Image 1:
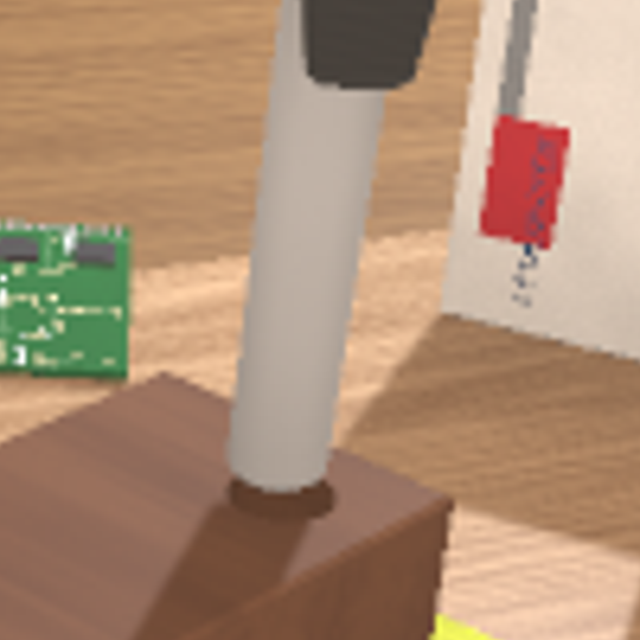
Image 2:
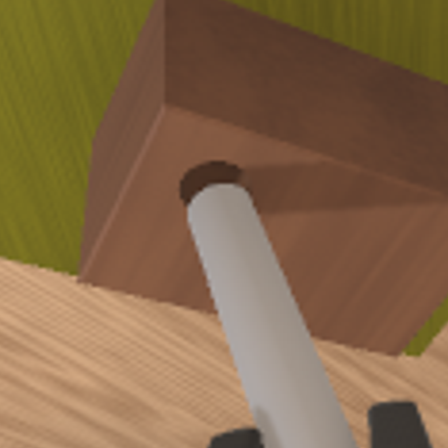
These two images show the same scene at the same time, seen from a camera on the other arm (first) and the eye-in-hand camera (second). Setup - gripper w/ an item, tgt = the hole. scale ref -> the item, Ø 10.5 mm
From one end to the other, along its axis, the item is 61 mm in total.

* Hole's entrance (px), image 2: [215, 189]

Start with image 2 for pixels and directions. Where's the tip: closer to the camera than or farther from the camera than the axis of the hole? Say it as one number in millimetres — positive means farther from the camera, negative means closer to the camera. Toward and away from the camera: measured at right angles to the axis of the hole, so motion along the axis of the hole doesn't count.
0.8
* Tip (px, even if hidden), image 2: [218, 207]
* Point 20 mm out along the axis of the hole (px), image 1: [301, 316]
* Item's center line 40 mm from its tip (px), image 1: [323, 120]
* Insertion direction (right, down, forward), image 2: [-0.13, -0.61, 0.78]

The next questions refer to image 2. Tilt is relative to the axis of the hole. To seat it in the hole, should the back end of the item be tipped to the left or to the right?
left
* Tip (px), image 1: [276, 463]
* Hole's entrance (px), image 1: [281, 494]
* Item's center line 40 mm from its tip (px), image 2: [290, 397]

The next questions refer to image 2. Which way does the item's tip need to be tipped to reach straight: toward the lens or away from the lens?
Toward the lens, by 4°.
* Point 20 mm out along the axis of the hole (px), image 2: [221, 278]
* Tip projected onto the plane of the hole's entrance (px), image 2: [217, 192]
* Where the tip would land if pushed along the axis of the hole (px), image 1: [273, 494]

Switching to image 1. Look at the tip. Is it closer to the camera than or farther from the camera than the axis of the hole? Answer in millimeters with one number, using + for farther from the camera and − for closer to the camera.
-0.1

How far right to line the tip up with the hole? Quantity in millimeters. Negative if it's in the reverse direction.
0.9
